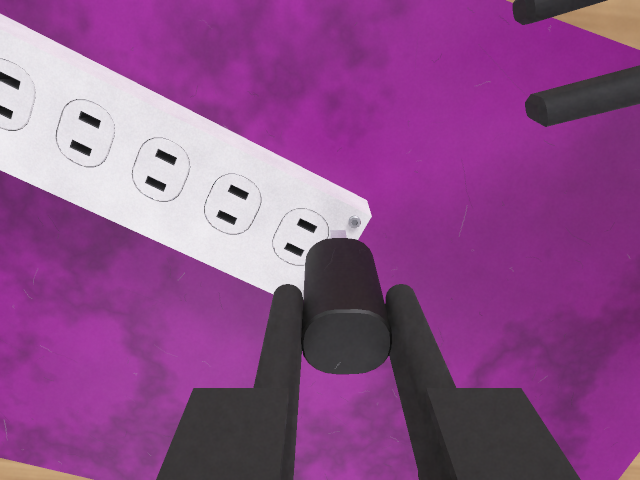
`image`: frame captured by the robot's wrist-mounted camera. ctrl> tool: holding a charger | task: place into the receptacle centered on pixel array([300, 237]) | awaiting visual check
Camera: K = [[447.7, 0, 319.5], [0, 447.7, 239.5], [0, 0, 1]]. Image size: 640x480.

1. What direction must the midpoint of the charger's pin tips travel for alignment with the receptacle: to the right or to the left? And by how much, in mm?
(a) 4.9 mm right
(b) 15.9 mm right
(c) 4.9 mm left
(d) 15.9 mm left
d

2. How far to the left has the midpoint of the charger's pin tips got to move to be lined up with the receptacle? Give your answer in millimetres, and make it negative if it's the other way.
+15.9

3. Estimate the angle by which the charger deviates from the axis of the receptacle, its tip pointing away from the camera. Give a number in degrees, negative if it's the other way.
-3.6

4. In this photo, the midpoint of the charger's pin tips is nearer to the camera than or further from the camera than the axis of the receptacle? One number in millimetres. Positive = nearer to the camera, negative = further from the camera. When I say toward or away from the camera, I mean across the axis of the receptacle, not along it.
+2.0

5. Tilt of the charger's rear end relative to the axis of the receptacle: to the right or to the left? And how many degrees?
1.2° right

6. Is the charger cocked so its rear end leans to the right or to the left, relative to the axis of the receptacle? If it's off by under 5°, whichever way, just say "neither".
neither

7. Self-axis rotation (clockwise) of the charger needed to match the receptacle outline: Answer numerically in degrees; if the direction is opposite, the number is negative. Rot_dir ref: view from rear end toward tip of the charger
+27.2

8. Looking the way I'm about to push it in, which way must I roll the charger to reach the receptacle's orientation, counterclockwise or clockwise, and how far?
Clockwise, 27.2°.
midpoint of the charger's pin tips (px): (337, 245)
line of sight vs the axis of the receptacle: 21.3°
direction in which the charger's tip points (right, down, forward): [-0.01, -0.42, 0.91]
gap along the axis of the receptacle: 11.5 mm
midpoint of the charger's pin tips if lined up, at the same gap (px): (299, 247)
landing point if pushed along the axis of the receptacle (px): (336, 235)
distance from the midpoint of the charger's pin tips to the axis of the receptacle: 16.1 mm
